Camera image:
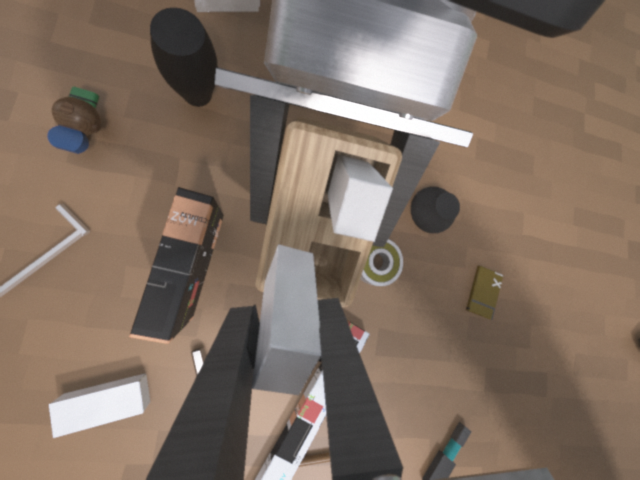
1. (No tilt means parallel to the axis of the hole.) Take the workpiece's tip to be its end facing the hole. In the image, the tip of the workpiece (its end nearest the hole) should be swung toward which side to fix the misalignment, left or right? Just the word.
right
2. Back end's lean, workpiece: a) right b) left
a
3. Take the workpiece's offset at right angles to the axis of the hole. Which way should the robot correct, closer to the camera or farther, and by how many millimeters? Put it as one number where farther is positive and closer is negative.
+8 mm
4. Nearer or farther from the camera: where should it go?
farther
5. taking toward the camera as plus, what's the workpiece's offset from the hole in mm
+8 mm
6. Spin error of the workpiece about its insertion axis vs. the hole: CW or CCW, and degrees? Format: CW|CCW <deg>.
CW 6
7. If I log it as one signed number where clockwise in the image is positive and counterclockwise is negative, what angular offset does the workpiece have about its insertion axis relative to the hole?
6°
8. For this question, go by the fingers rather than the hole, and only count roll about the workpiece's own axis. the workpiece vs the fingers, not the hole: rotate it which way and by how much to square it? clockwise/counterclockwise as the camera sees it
counterclockwise, 24°
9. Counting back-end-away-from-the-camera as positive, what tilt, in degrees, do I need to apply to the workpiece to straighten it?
-8 degrees
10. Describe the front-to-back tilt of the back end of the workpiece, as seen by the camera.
Leaning away from the camera
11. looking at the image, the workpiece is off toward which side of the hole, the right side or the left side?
the left side
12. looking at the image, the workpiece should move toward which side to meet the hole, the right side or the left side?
the right side
